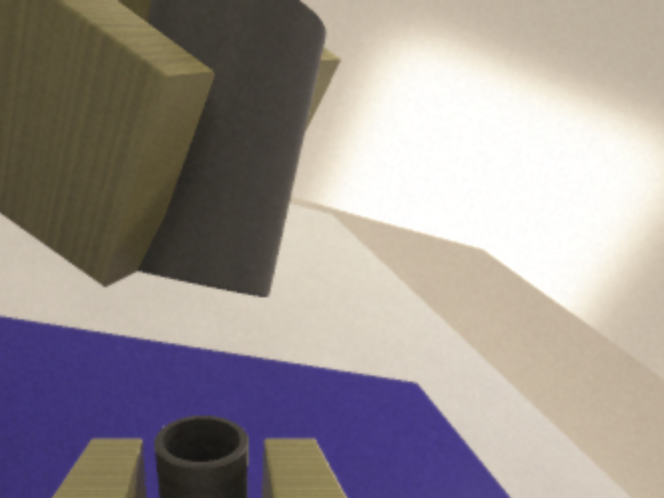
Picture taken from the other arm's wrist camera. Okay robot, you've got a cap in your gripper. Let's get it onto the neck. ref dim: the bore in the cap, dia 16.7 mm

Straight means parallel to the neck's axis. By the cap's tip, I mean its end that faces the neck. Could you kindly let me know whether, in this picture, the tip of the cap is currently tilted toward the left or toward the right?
The tip is tilted toward the left.
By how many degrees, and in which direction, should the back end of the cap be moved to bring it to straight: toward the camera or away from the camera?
17°, toward the camera
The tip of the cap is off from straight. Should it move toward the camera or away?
away
